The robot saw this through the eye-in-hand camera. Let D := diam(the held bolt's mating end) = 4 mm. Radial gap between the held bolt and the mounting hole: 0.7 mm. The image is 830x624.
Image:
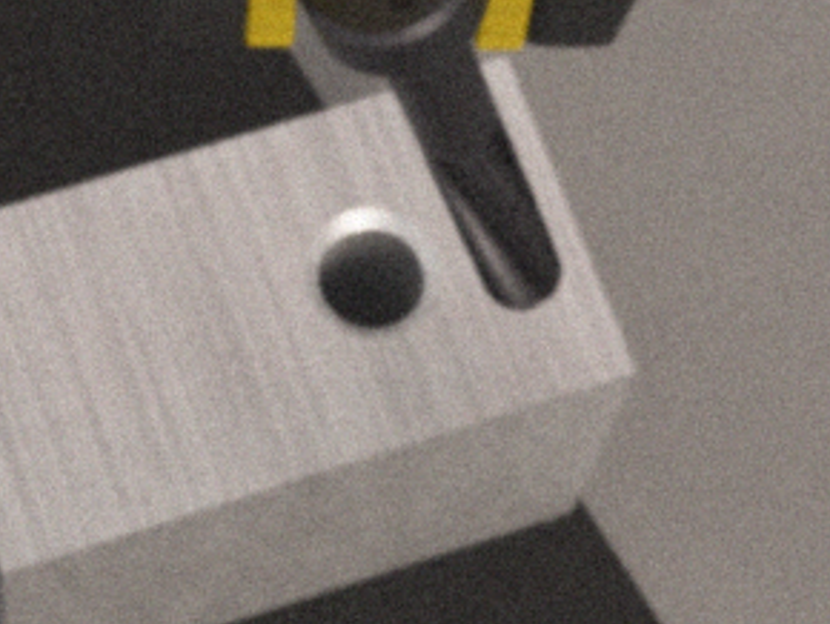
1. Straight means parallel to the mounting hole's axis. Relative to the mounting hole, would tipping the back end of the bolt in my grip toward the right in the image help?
Yes
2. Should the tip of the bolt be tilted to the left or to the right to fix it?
The tip should be tilted to the left.
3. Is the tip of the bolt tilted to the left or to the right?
The tip is tilted to the right.
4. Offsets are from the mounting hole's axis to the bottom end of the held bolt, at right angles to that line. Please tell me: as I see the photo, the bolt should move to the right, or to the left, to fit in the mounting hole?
To the left
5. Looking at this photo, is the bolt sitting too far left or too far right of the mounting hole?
It's sitting too far right.
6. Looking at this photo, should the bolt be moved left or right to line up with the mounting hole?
It should be moved left.
